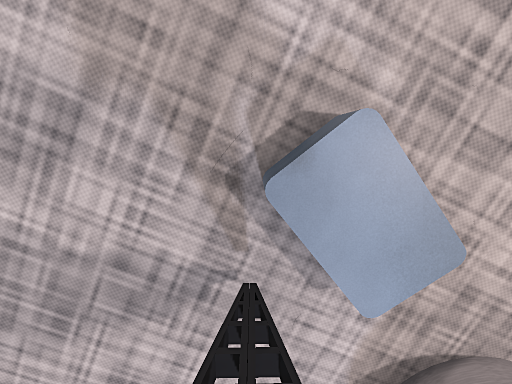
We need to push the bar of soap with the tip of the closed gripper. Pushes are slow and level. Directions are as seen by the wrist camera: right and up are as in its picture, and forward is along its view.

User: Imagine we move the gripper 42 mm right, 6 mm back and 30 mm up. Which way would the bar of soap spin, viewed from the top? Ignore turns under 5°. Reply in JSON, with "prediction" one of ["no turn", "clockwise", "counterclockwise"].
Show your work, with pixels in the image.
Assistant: The push goes from [249, 287] to [330, 234].
In the image, it goes mostly right.
The center of mass is at [356, 215].
The push's line passes through the center of mass.
Pushing right, through the center of mass, slides it with almost no turn.
Answer: {"prediction": "no turn"}
